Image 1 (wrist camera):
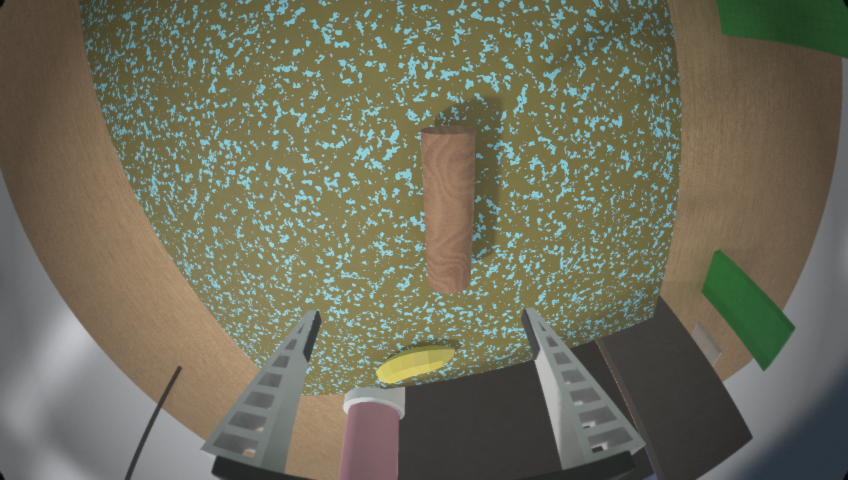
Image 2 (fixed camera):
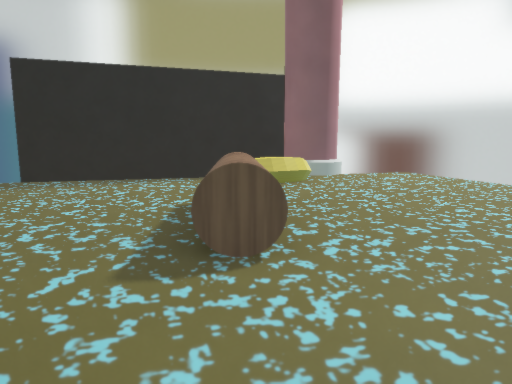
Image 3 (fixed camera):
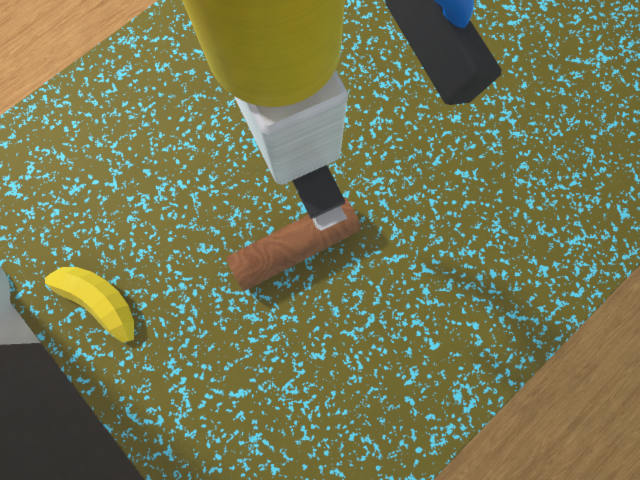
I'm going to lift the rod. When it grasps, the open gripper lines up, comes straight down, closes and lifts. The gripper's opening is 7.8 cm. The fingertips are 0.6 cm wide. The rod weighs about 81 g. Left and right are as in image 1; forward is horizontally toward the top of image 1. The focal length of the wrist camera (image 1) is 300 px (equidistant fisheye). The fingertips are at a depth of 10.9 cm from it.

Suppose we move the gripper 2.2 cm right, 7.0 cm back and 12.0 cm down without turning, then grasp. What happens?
It's held firmly, and lifts cleanly.
